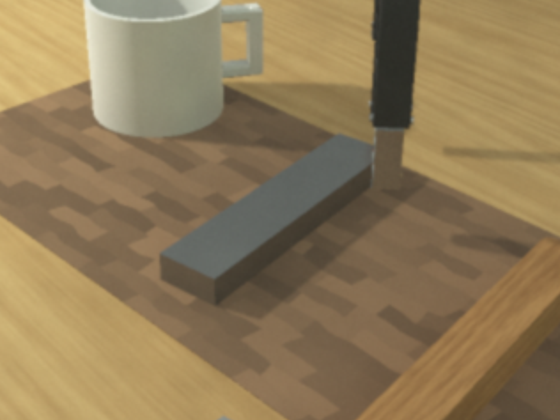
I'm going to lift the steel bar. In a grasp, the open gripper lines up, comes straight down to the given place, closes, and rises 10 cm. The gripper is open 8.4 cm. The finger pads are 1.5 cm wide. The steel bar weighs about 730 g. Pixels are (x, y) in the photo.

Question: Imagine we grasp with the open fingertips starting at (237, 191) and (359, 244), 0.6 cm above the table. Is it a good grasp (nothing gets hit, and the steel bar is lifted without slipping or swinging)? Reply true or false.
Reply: true
